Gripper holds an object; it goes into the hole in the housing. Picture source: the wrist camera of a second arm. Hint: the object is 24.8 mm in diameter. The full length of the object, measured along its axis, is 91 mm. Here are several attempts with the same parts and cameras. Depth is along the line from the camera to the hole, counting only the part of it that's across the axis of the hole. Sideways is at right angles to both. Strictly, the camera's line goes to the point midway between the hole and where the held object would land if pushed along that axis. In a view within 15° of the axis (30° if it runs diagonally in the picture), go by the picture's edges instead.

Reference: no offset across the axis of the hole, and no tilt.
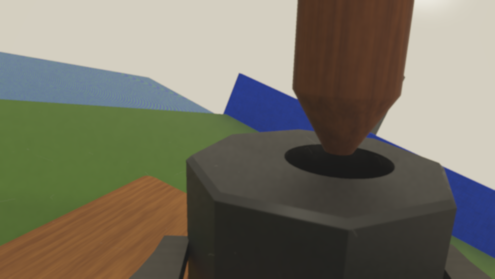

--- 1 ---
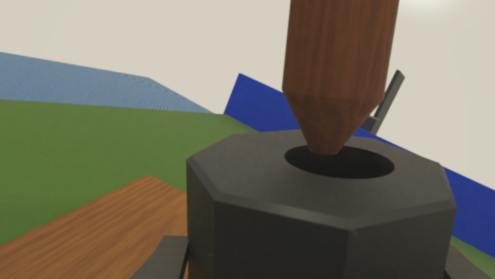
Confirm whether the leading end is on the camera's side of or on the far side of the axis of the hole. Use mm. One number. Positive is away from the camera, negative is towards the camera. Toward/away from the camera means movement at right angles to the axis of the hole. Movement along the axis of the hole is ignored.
2.7
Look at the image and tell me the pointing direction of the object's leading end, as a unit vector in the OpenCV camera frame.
[-0.08, 0.97, 0.22]

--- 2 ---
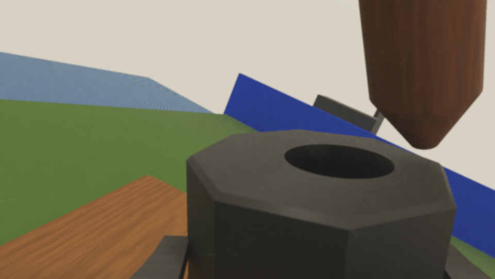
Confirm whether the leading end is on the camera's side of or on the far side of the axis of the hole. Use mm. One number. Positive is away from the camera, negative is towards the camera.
13.9
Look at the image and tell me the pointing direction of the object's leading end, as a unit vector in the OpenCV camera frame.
[0.25, 0.86, 0.44]

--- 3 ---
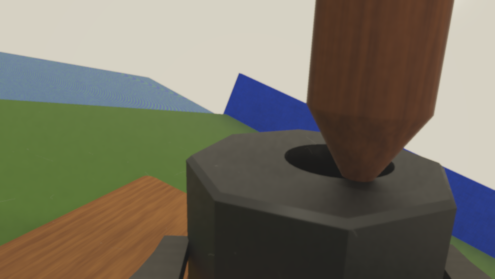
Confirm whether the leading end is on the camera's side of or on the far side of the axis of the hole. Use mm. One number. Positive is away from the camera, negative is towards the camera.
-11.1
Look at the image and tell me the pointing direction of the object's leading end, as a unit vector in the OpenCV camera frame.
[-0.05, 0.97, 0.24]

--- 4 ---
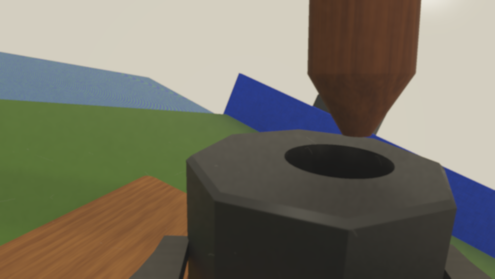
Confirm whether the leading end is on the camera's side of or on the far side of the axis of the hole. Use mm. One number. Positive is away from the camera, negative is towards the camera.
2.4
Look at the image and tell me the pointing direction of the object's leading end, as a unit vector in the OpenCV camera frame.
[0.01, 0.98, 0.18]

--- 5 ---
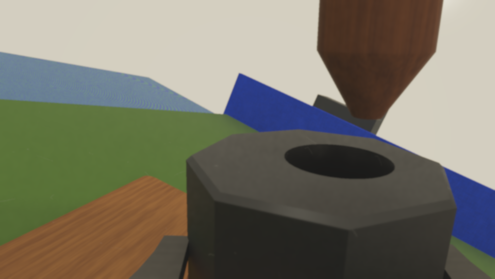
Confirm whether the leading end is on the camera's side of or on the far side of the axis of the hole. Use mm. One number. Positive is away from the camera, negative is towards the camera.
-0.9
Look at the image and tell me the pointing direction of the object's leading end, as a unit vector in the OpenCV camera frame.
[0.00, 0.96, 0.29]

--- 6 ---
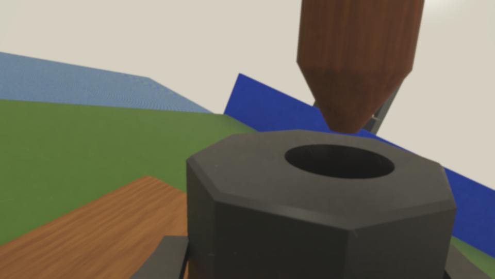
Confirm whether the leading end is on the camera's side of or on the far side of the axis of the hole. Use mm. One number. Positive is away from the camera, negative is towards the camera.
-3.0
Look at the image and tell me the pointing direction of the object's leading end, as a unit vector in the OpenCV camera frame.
[-0.05, 0.95, 0.30]
